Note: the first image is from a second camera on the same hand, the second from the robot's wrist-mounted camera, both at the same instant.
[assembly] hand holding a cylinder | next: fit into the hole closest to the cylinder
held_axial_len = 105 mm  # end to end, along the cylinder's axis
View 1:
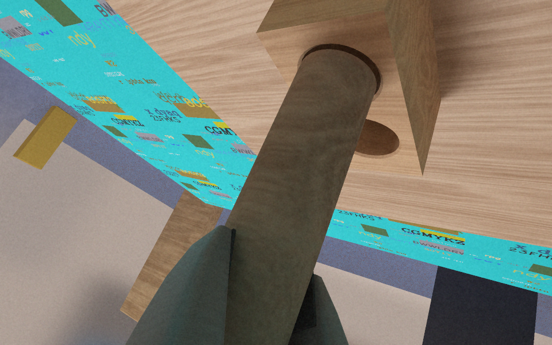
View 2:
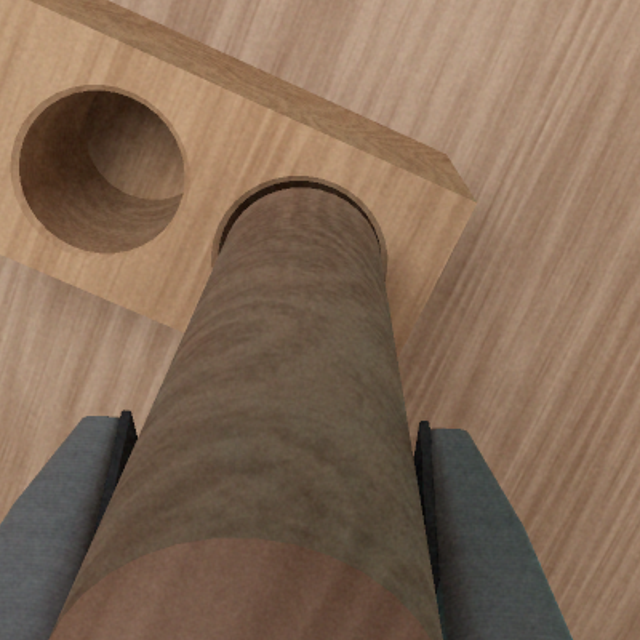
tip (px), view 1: [336, 80]
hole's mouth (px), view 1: [338, 78]
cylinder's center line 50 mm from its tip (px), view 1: [287, 200]
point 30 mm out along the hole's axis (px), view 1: [311, 145]
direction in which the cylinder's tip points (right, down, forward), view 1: [0.38, -0.86, 0.35]
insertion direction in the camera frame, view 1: [0.37, -0.86, 0.35]
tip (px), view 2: [301, 265]
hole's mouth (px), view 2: [299, 262]
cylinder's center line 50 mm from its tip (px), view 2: [286, 382]
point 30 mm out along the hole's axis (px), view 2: [290, 321]
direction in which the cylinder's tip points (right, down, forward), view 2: [0.02, -0.24, 0.97]
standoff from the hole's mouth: 1 mm
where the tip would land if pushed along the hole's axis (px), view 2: [302, 263]
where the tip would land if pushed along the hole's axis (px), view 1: [337, 77]
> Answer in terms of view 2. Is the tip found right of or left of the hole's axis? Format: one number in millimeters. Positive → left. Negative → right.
-1
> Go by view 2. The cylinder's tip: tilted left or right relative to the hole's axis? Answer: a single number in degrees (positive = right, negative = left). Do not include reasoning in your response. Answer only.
-0.2
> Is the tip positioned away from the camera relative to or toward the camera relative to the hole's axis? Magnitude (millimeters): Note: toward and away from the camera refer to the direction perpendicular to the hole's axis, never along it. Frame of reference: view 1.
0 mm
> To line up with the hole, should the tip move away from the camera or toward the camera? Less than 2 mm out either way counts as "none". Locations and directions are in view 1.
none
